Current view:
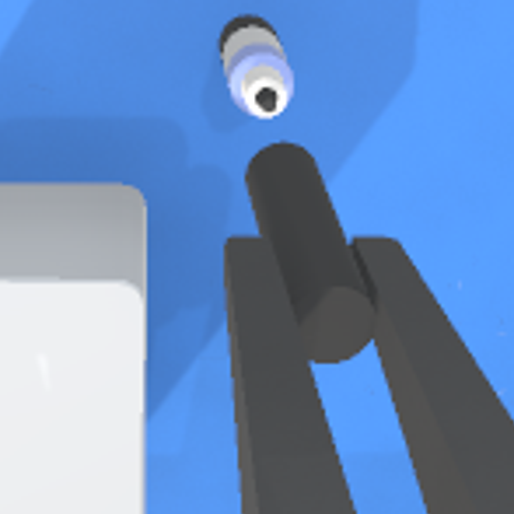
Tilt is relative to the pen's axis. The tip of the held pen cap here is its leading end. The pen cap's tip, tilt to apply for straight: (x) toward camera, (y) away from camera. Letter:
y

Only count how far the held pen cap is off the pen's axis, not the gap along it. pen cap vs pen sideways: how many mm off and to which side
1.4 mm, left

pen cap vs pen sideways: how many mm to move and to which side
1.4 mm, right

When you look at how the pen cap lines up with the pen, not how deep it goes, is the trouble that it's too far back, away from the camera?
Yes

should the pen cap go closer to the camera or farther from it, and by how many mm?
closer to the camera, 3.3 mm
